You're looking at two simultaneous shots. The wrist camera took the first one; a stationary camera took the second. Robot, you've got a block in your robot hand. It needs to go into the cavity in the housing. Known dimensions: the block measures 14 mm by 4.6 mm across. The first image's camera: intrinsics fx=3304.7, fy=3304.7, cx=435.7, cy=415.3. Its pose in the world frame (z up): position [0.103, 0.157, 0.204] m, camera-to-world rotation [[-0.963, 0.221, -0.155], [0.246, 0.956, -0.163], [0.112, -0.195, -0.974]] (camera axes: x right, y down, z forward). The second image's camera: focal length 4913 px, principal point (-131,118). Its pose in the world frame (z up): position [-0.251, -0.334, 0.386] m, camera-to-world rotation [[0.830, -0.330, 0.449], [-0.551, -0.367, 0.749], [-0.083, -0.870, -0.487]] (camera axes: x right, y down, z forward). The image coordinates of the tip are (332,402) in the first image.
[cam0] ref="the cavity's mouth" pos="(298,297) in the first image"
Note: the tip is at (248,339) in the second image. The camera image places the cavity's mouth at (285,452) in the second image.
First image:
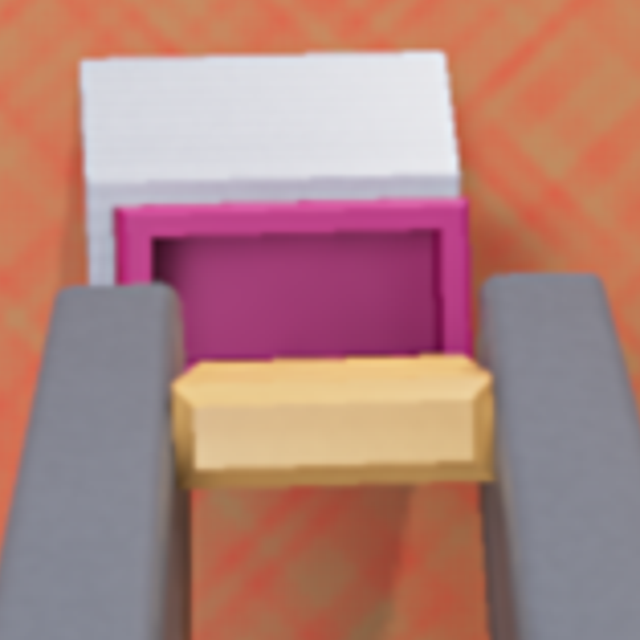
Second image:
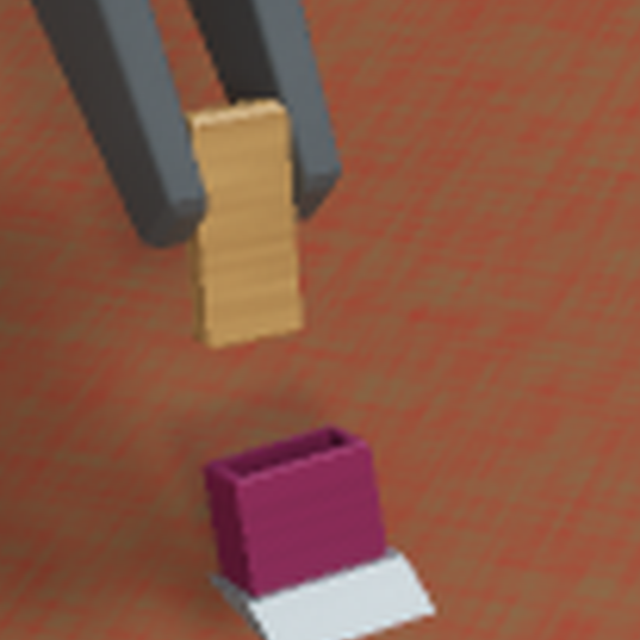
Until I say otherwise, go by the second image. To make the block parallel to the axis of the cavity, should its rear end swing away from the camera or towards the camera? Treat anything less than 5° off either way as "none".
none
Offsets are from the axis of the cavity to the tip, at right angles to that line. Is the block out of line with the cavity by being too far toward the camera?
No
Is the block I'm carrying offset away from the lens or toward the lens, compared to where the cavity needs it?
It's offset away from the lens.
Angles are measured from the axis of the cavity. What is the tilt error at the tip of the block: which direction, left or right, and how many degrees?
Left, 5°
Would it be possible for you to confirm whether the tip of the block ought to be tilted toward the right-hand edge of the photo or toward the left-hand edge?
It ought to be tilted toward the right-hand edge.
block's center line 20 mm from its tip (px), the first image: (333,420)
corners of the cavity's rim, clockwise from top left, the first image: (149,236), (441,228), (444,357), (153,366)
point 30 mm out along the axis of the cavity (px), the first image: (348,318)
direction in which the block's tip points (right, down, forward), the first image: [-0.03, -0.05, 1.00]
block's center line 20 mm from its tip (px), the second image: (238,197)
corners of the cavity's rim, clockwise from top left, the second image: (217,462), (329,428), (353,441), (240,476)
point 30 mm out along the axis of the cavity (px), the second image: (249,243)
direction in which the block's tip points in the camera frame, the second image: [0.09, 0.96, 0.25]
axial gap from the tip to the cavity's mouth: 15.2 mm
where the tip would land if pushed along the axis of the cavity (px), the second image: (266,444)
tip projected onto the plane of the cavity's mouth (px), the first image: (308,384)
